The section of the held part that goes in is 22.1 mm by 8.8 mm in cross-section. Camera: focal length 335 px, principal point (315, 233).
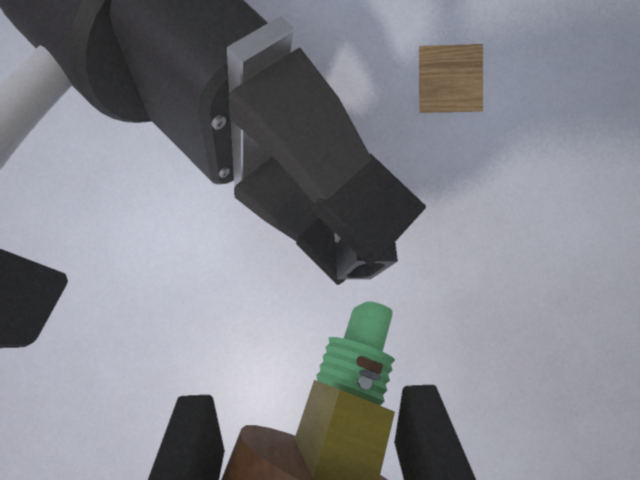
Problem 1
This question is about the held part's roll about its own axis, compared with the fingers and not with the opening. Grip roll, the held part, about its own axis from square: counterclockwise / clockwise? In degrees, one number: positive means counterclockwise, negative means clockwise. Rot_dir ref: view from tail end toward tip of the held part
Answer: -9.1

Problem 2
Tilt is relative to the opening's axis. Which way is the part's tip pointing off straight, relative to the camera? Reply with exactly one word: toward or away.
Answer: away

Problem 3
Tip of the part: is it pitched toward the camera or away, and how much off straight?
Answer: Away, 7.6°

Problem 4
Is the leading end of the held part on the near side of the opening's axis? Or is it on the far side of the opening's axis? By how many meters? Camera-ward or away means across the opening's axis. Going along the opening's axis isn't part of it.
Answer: 0.0090 m to the near side

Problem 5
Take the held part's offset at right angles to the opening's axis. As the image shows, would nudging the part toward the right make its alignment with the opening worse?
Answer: Yes

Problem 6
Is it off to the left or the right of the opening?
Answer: right

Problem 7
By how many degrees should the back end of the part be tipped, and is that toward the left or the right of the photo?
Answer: 21.2°, toward the right.

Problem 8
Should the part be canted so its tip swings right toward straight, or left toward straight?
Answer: Left

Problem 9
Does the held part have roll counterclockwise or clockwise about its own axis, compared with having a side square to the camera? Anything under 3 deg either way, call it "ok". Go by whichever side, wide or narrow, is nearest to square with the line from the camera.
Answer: clockwise
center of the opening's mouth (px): (364, 271)
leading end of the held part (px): (371, 309)
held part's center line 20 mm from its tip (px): (353, 373)
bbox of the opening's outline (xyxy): [347, 263, 384, 277]
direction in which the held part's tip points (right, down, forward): [0.34, -0.86, 0.38]
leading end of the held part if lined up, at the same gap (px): (368, 312)
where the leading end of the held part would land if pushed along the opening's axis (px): (367, 264)
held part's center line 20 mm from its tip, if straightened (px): (378, 377)
